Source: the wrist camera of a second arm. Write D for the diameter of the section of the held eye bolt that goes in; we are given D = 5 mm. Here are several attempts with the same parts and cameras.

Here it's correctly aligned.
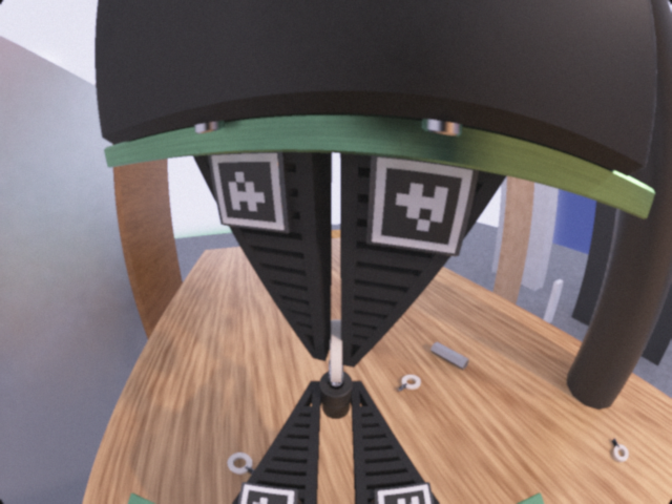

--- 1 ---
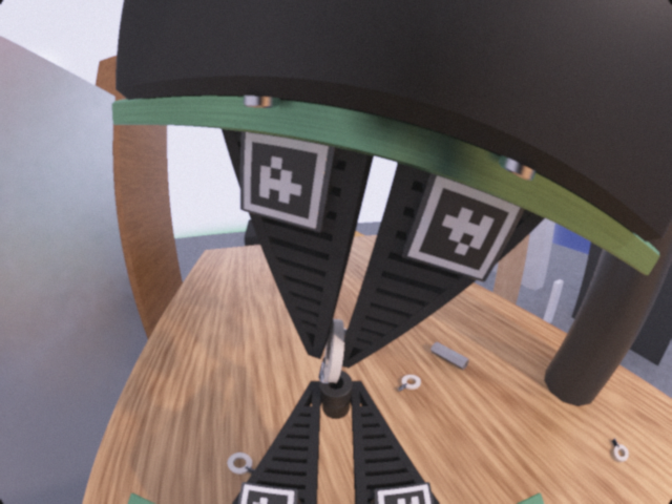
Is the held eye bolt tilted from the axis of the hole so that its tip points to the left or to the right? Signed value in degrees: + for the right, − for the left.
-9
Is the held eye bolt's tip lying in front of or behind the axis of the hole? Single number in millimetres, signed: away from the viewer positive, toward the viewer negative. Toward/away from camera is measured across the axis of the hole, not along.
+1
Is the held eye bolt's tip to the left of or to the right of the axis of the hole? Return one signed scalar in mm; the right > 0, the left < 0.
-4
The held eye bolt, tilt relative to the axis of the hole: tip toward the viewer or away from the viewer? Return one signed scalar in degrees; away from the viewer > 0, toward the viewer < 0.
+4
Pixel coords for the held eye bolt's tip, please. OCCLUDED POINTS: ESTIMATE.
[325, 377]
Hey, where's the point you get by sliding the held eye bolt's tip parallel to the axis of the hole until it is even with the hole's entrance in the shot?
[325, 381]
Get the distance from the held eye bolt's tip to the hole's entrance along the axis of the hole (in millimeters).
3

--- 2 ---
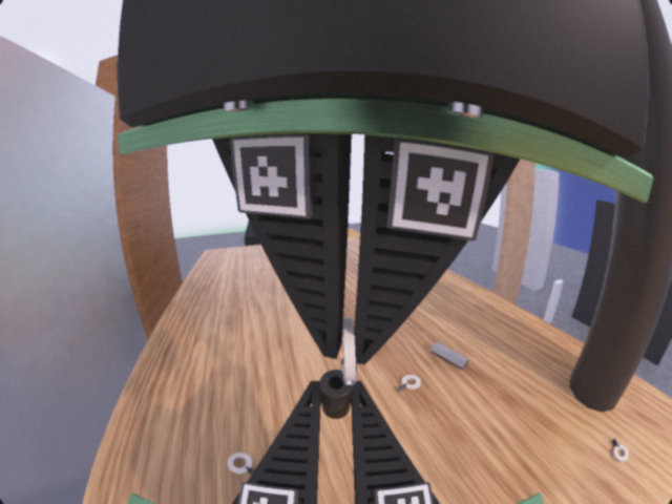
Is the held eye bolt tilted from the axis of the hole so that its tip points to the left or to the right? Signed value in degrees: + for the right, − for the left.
+3
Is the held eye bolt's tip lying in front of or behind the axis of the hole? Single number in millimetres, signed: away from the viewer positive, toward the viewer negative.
-1
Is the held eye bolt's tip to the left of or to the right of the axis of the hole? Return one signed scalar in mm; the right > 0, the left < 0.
+5
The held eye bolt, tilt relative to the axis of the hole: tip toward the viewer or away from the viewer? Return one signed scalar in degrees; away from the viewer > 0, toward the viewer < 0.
0
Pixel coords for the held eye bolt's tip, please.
[349, 379]
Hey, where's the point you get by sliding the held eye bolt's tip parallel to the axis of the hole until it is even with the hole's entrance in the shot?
[349, 384]
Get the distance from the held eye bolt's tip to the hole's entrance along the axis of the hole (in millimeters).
4

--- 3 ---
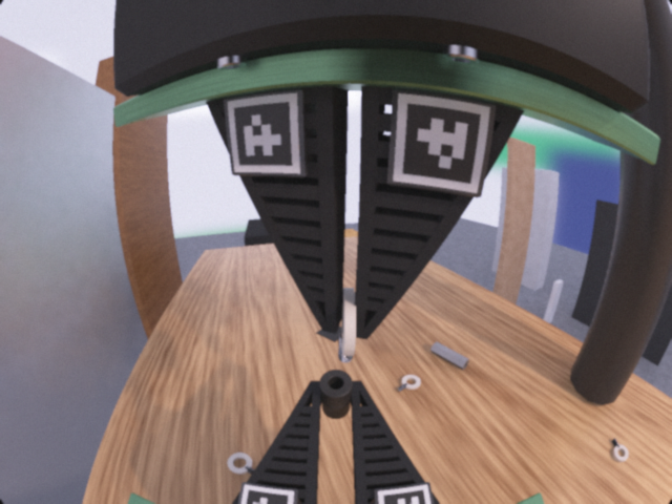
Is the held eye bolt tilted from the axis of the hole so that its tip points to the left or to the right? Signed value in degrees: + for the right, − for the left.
-1
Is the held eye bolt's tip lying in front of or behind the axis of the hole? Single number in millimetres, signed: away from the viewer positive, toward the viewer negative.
+3
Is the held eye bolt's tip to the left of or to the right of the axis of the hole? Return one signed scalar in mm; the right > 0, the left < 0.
+3
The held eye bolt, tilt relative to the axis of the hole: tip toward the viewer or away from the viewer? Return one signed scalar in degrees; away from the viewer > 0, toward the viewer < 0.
+1
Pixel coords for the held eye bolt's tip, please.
[345, 357]
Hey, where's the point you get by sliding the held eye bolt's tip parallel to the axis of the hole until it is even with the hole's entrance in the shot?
[344, 374]
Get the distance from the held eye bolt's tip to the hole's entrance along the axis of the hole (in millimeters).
12

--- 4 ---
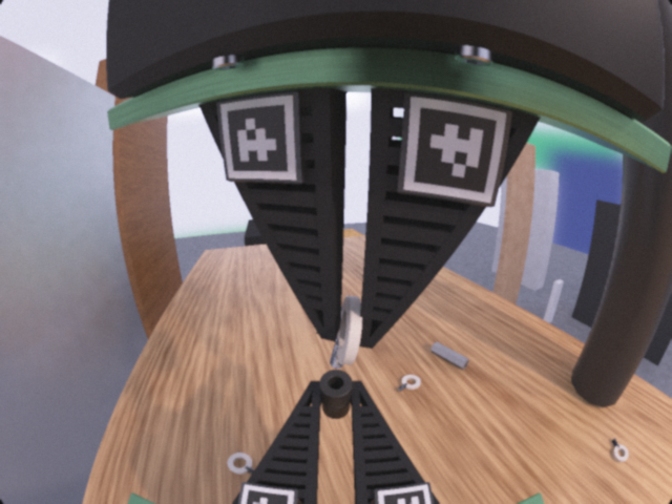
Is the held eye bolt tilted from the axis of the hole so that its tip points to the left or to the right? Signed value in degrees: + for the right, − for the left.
-10
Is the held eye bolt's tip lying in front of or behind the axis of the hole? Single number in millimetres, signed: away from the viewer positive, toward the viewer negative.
+1
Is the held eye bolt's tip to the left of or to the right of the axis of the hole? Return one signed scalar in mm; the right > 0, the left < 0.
0
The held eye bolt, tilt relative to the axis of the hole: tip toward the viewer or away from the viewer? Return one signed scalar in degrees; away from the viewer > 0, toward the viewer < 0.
+3
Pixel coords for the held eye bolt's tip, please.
[336, 362]
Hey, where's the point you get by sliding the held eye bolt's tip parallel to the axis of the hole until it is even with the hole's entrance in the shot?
[336, 379]
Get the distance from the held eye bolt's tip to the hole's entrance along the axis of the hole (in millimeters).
12
